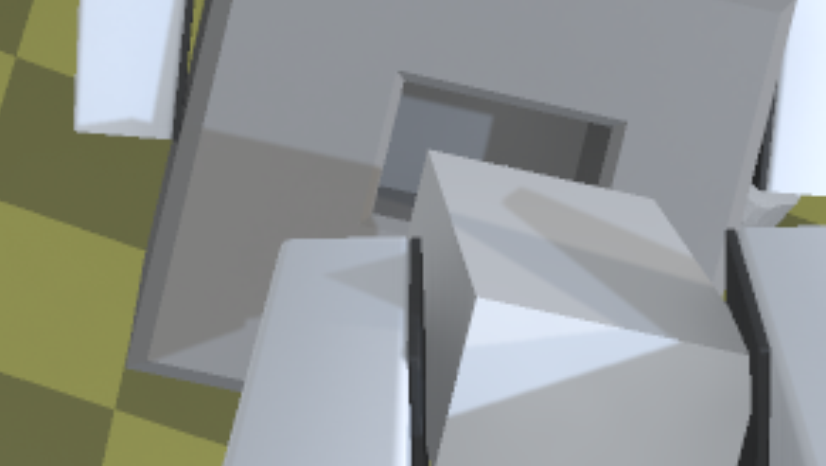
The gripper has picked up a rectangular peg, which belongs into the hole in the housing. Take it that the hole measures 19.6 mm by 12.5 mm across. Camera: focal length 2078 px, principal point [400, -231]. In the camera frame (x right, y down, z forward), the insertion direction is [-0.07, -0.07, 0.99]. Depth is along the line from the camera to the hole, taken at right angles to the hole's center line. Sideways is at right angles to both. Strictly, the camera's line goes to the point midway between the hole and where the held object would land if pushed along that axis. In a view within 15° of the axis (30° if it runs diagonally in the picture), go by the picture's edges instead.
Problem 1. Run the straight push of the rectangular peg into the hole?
Yes. It's lined up and straight, so guide it straight in.
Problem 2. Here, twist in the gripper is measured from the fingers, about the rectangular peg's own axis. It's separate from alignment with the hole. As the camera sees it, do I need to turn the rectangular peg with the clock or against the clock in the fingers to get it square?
against
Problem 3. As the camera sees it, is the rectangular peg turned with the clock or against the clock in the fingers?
with
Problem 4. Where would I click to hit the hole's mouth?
[493, 173]
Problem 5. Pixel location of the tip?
[523, 244]
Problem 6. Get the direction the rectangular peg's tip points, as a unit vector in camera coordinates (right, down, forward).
[-0.07, -0.07, 1.00]
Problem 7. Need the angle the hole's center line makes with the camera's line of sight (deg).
16 degrees
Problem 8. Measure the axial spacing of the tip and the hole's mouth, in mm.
20.5 mm
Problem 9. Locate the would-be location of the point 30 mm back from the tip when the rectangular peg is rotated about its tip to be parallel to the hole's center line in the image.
[582, 379]
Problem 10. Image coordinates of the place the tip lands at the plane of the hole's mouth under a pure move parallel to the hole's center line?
[494, 176]
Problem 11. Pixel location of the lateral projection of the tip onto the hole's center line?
[523, 240]
